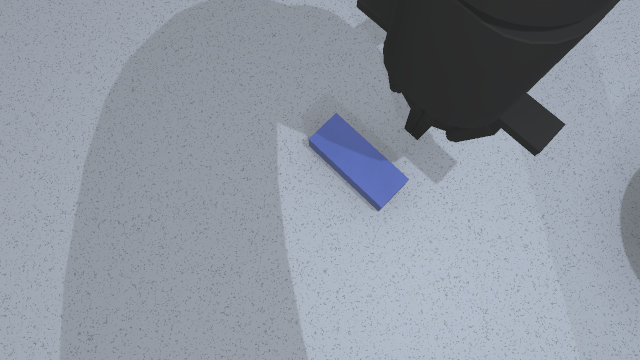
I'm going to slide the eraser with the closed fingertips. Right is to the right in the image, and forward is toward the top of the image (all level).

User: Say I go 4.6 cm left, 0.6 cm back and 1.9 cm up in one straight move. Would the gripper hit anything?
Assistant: No.
